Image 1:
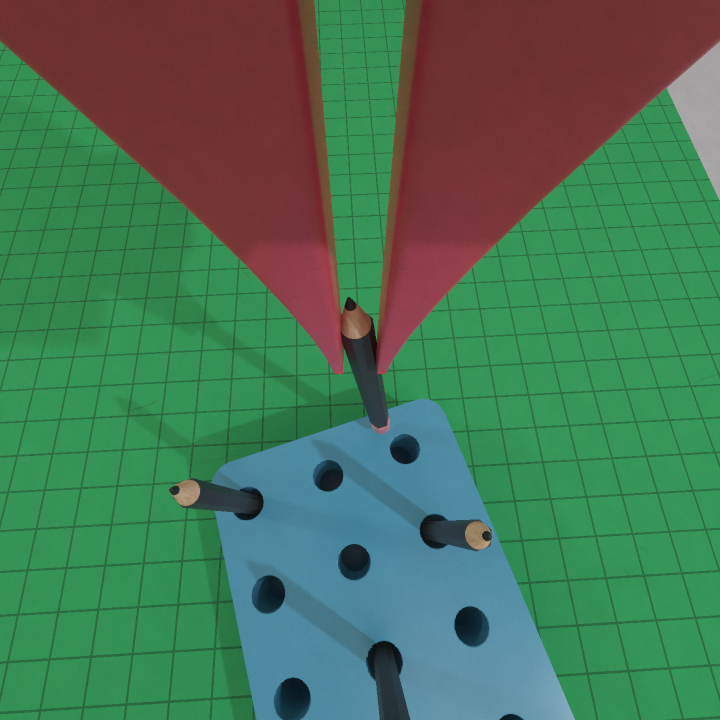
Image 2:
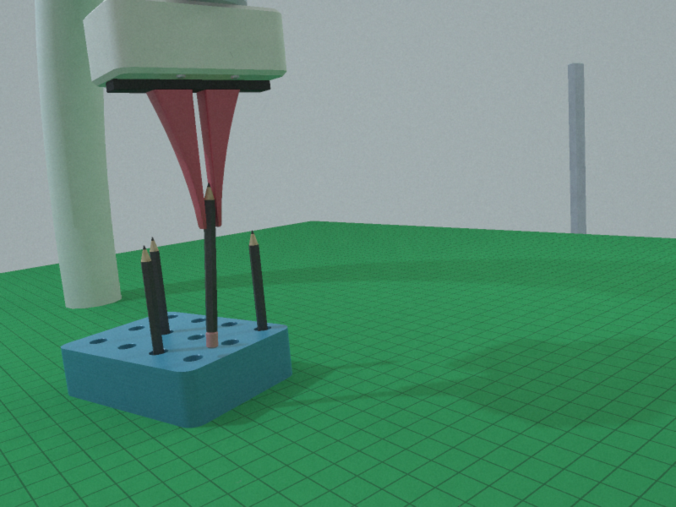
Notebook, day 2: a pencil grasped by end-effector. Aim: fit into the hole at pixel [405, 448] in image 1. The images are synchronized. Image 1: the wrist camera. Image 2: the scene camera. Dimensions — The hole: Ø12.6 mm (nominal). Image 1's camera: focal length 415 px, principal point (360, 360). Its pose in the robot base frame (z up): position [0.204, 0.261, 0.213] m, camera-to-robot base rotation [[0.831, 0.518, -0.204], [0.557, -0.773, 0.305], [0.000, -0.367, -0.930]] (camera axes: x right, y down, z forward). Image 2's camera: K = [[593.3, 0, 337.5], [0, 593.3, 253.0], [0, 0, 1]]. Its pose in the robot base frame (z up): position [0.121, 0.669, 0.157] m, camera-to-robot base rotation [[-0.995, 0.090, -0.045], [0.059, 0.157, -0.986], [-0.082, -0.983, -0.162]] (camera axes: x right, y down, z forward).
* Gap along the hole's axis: 6 mm
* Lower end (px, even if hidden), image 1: (381, 425)
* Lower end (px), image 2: (212, 347)
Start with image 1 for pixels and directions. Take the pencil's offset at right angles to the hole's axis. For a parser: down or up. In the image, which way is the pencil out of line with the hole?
up
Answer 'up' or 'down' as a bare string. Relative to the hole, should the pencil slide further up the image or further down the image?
down
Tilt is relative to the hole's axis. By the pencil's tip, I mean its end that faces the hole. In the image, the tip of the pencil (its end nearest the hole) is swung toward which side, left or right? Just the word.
right
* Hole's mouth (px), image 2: (193, 358)
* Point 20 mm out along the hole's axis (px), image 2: (189, 328)
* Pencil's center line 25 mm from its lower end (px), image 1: (377, 410)
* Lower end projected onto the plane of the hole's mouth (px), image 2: (213, 356)
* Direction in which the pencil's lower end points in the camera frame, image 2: [0.00, 0.99, 0.10]
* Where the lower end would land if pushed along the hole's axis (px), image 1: (380, 428)
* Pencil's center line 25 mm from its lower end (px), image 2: (211, 309)
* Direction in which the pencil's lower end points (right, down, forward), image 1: [0.10, 0.36, 0.93]
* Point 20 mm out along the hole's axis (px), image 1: (410, 439)
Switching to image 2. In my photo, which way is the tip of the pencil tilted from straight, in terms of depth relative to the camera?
Toward the camera
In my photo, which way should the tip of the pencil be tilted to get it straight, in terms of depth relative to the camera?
Away from the camera
